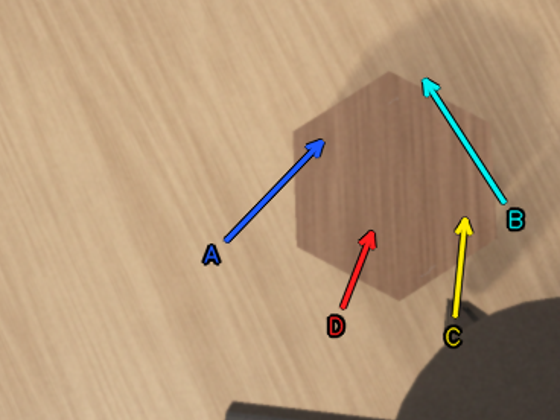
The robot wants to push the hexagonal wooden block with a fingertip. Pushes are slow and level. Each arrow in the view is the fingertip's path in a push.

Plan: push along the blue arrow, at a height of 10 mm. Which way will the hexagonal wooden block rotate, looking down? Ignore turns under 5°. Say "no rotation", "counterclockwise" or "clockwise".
clockwise
